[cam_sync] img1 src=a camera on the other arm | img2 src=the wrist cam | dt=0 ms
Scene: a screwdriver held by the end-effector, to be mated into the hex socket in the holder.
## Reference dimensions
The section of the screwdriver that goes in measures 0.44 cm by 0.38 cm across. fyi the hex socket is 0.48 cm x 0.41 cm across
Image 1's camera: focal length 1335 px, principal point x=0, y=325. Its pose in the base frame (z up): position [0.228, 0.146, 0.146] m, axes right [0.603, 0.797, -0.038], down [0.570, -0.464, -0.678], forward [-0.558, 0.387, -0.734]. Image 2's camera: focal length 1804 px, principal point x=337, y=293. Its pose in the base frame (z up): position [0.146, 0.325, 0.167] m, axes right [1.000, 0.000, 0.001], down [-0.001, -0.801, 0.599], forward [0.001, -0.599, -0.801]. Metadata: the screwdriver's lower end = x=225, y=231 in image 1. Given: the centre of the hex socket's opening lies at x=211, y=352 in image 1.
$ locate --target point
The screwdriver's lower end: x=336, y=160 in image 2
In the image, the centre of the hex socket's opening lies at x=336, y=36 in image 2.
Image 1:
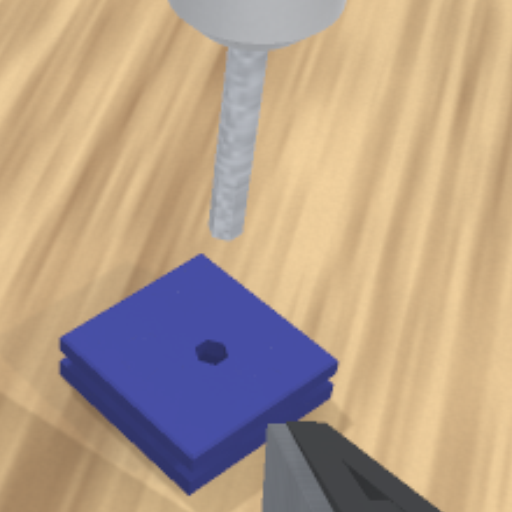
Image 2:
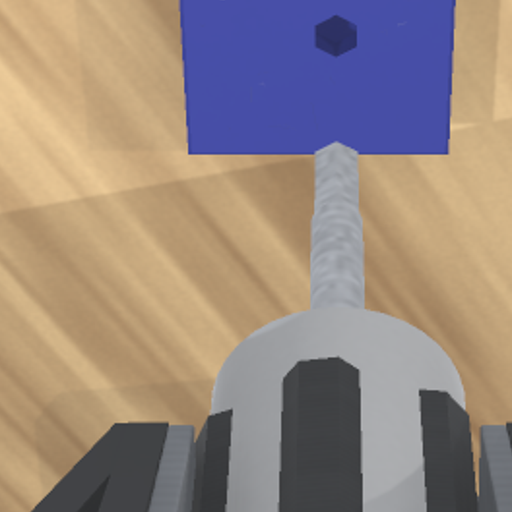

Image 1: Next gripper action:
It's lined up and straight, so push it straight in.
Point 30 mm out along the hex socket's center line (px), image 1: x=231, y=186
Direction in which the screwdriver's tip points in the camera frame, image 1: [0.03, 0.68, 0.73]
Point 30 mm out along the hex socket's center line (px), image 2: x=336, y=204
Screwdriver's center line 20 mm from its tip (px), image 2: x=337, y=293
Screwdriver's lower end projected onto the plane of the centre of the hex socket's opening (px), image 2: x=336, y=37
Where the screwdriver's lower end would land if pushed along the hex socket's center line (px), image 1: x=210, y=352
